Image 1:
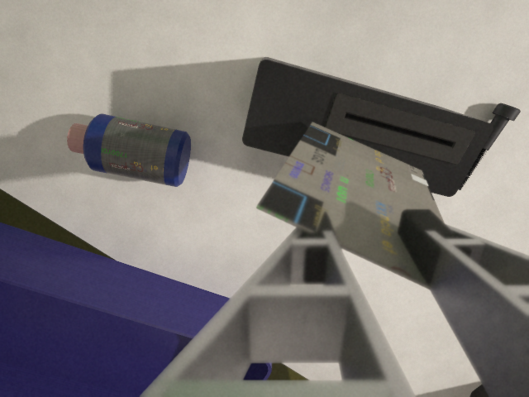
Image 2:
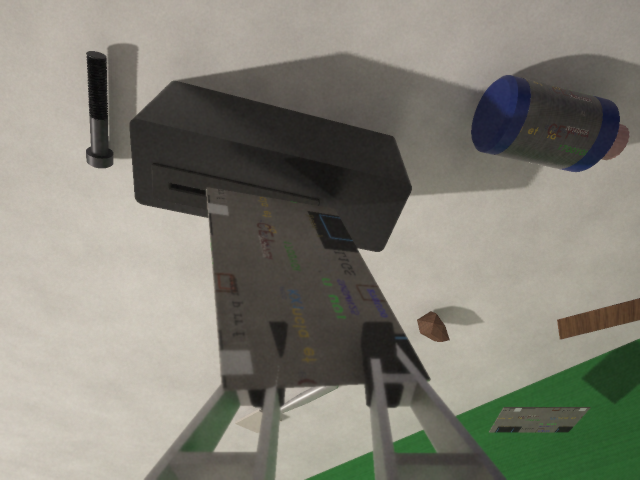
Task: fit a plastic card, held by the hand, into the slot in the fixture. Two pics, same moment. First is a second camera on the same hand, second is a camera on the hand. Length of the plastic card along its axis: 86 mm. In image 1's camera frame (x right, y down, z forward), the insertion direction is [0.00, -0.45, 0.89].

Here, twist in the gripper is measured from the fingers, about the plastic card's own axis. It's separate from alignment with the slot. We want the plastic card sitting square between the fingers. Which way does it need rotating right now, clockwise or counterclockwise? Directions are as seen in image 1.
It needs rotating counterclockwise, by 20°.
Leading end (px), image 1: (365, 146)
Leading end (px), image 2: (275, 199)
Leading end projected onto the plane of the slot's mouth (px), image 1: (361, 142)
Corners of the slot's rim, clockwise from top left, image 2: (170, 183), (299, 211), (298, 215), (170, 188)
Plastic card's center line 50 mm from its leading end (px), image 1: (365, 191)
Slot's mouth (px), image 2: (236, 200)
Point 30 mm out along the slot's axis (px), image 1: (430, 149)
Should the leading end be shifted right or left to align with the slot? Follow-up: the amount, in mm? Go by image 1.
Right, 17.8 mm
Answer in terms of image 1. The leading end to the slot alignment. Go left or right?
Right
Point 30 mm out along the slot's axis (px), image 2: (222, 244)
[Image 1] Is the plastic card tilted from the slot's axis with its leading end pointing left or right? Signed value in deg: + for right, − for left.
16
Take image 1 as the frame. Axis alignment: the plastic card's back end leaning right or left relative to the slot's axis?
Left
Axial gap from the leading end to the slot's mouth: 8.0 mm
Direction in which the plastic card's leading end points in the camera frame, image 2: [-0.27, -0.60, 0.75]
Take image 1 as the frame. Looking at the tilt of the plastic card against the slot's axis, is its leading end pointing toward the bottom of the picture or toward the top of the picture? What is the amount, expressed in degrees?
Up, 1°
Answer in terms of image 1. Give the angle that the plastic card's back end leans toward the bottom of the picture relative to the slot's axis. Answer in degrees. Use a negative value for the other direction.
1
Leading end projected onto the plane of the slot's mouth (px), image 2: (276, 189)
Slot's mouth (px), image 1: (400, 130)
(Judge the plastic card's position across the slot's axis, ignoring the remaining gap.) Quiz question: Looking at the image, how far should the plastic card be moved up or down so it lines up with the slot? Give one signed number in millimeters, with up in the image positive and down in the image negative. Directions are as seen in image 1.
+5.4 mm
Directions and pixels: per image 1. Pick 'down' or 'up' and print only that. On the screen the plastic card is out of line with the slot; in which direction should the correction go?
up
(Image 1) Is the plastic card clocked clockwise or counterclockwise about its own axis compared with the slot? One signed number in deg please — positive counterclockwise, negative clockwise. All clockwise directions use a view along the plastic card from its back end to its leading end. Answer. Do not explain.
-6
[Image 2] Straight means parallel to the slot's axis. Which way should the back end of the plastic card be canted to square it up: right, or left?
It should be canted left.
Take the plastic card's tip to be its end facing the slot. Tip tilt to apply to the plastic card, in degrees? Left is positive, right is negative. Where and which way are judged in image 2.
-15°
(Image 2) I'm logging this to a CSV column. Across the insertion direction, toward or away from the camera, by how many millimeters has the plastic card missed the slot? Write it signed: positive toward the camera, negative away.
10.8
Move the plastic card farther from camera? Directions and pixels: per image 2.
Yes
